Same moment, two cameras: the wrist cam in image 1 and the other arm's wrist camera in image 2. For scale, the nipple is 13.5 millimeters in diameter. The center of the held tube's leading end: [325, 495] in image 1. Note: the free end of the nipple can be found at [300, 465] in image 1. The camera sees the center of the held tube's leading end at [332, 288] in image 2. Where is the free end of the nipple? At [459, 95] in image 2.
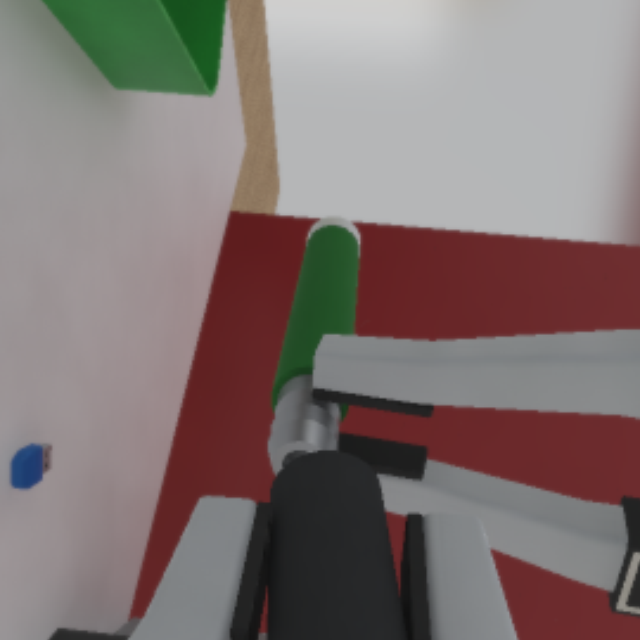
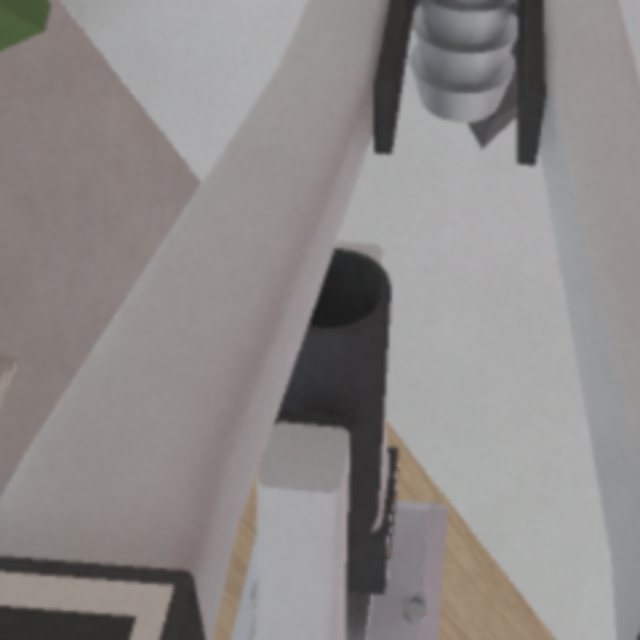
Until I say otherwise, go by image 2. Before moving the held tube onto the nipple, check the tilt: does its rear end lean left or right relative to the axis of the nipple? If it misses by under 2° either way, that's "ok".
ok
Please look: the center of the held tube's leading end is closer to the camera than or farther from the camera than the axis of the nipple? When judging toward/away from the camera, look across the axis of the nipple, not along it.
Closer
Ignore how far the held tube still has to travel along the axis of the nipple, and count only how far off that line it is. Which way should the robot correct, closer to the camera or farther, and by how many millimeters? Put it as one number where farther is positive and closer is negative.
+4.3 mm
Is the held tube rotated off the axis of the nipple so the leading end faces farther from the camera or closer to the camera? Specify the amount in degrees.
6° farther
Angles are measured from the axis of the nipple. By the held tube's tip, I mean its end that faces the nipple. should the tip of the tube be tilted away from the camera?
no
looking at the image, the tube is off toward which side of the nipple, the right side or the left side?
the left side
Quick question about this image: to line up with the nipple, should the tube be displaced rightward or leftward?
It should be displaced rightward.
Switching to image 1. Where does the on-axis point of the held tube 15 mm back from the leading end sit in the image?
[331, 565]
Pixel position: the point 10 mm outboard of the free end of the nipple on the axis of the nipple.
[295, 497]
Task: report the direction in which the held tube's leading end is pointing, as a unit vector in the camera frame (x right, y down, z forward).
[-0.05, -0.51, 0.86]
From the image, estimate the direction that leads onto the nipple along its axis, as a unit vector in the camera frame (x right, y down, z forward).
[0.05, -0.50, 0.86]
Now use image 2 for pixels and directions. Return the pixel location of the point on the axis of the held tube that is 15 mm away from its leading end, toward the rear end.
[329, 376]
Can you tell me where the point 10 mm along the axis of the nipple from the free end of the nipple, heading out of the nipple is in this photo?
[454, 156]
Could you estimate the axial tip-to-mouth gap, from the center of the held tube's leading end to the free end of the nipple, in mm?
29.3
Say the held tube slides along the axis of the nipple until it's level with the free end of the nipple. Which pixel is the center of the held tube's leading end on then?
[335, 114]
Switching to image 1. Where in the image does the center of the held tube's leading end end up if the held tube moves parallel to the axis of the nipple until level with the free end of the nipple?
[335, 396]
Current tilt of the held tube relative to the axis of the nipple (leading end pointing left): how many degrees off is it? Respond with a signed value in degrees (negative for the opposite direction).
6
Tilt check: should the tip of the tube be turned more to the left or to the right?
right
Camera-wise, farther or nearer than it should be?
Nearer
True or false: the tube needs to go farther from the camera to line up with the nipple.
True
